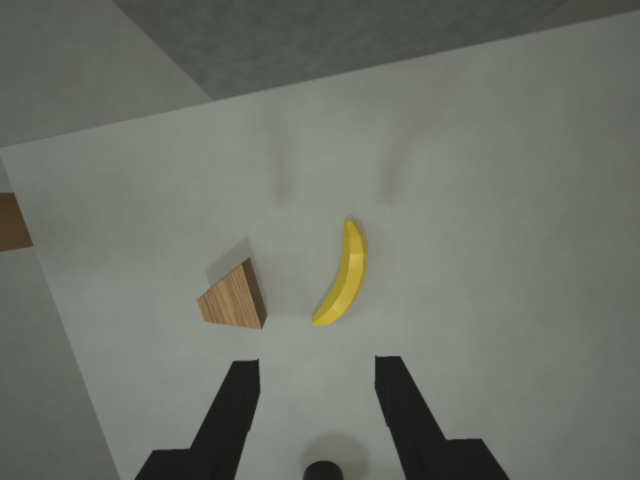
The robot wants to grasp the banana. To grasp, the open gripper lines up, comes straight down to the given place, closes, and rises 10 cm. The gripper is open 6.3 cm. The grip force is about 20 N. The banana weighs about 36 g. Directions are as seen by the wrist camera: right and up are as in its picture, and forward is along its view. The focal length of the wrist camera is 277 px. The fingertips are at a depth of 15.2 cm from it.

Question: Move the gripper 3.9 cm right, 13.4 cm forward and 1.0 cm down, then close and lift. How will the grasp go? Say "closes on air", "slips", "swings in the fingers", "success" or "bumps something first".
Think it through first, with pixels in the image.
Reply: Open fingertips: (325, 321) and (386, 319)
Their height above the table: 0.3 cm
Way in: a finger hits the banana at (325, 318).
Answer: bumps something first

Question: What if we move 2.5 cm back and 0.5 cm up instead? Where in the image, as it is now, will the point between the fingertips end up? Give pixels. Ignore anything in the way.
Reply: (317, 389)

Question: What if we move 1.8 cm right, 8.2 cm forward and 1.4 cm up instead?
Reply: (340, 310)

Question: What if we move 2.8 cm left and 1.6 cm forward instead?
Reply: (271, 361)

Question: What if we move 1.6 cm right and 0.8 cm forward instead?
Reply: (344, 366)
